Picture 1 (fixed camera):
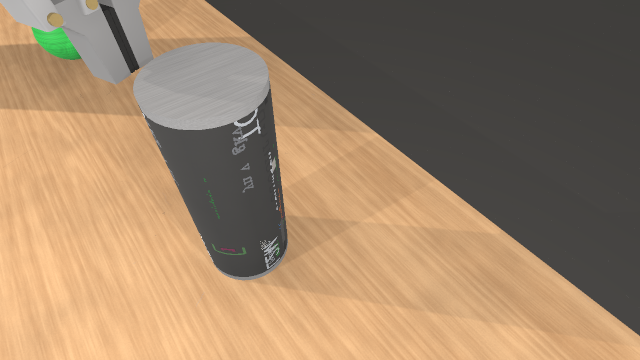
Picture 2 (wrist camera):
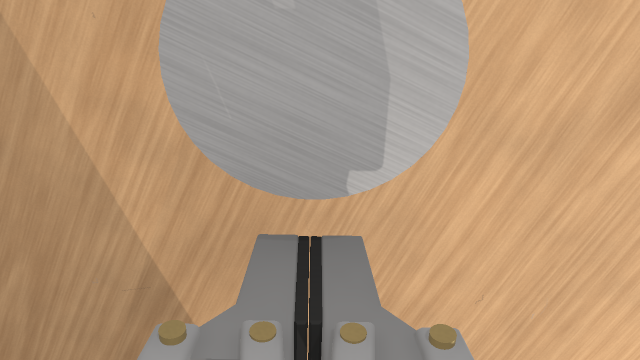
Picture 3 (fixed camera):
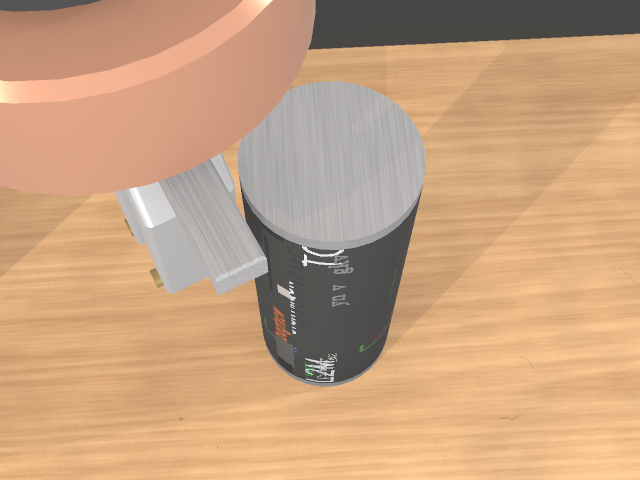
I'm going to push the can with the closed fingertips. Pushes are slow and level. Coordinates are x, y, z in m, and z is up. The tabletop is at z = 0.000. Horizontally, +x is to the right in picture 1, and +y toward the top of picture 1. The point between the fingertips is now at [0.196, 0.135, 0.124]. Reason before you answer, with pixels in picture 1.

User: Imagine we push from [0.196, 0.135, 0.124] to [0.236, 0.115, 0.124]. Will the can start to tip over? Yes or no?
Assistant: Center of mass: [232, 182]
Path: [124, 67] to [200, 94]
The push is 0.124 m up, and the edge of the base is 0.026 m past the center of mass.
Tipping takes table friction over about 0.2, and most tables have more.
Answer: Yes
